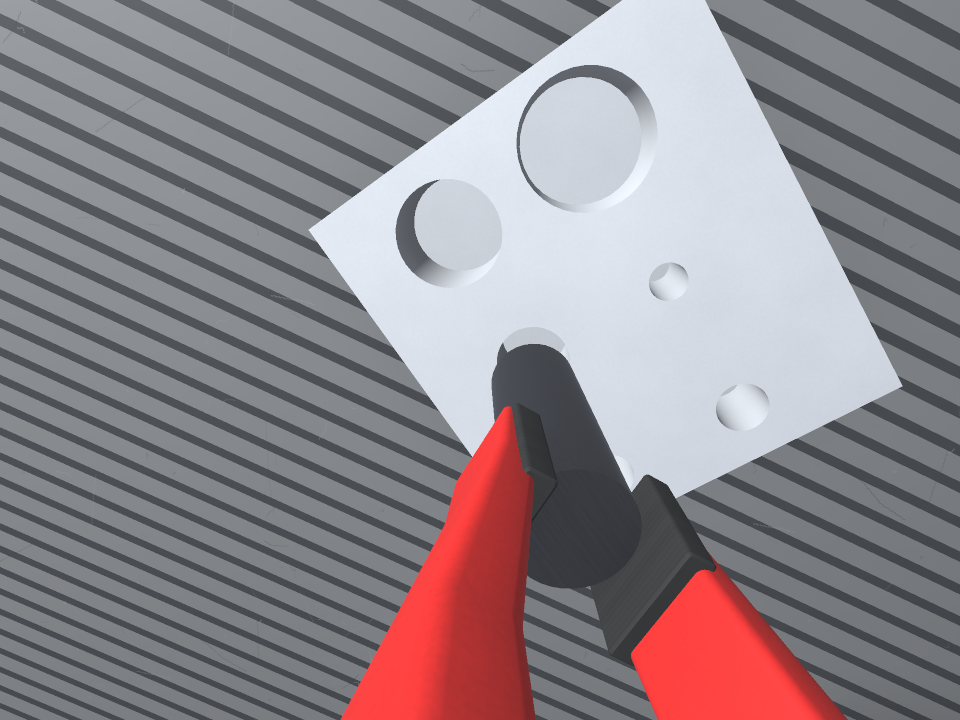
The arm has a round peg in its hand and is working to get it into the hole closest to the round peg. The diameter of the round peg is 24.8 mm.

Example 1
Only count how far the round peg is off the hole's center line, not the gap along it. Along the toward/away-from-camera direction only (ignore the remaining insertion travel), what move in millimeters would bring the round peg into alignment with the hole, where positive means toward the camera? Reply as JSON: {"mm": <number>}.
{"mm": -5.2}
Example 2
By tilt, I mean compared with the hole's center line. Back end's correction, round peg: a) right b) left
b
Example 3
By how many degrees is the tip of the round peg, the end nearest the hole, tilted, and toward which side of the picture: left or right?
6° to the left
